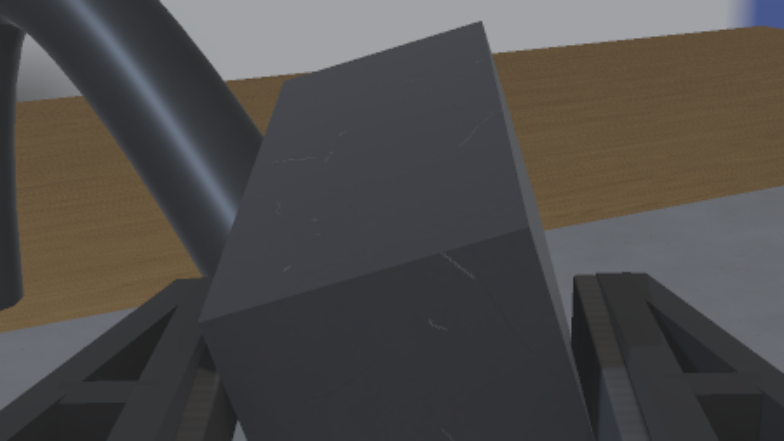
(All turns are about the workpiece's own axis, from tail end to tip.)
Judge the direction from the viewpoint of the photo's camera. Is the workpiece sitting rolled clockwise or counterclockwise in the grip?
counterclockwise
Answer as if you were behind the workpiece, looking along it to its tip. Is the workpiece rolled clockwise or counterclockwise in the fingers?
counterclockwise
